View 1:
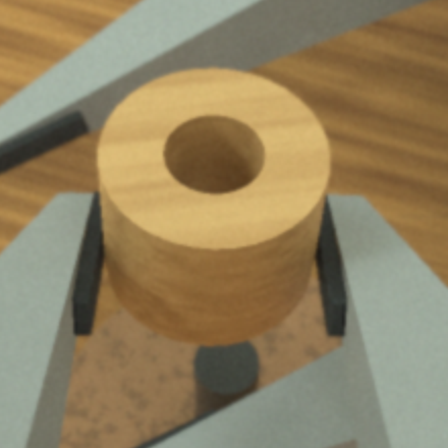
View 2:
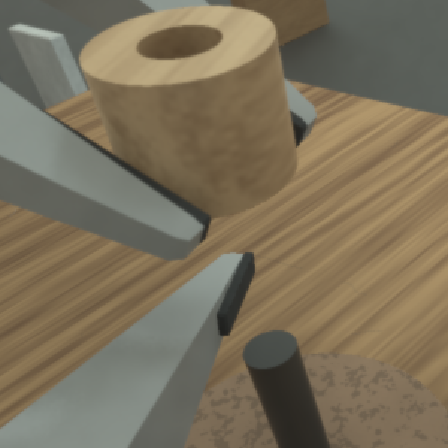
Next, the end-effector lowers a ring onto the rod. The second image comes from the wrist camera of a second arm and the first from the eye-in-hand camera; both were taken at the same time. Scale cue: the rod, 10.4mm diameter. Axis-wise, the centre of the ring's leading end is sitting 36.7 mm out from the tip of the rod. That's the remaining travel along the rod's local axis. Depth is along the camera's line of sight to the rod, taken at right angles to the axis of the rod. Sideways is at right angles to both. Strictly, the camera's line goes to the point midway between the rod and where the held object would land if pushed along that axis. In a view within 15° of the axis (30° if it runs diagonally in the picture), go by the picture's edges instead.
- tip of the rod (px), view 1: [226, 363]
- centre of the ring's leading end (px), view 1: [209, 257]
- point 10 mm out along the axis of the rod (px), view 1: [227, 336]
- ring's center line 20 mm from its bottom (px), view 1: [214, 159]
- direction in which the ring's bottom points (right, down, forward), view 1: [-0.04, 0.57, 0.82]
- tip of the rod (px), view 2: [269, 348]
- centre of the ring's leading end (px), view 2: [214, 170]
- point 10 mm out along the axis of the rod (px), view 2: [255, 309]
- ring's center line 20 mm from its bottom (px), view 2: [181, 48]
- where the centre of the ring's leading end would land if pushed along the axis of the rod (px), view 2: [272, 337]
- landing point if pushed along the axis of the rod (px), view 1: [208, 369]
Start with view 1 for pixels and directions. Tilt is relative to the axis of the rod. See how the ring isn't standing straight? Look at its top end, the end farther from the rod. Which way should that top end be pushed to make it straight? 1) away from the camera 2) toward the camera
2
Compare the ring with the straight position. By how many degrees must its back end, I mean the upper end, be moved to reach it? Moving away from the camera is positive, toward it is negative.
-6°
